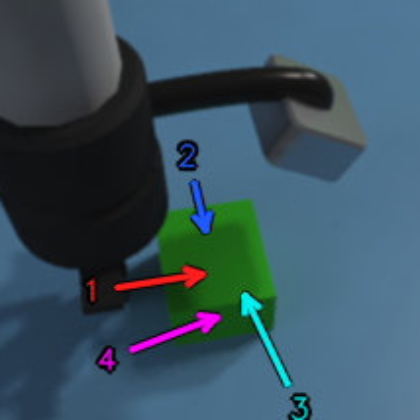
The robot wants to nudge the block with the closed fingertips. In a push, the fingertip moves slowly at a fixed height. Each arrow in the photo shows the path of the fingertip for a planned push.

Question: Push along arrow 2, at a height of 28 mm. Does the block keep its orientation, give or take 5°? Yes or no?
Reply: Yes

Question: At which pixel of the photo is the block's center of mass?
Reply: (213, 271)

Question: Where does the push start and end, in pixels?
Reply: From (194, 183) to (205, 230)
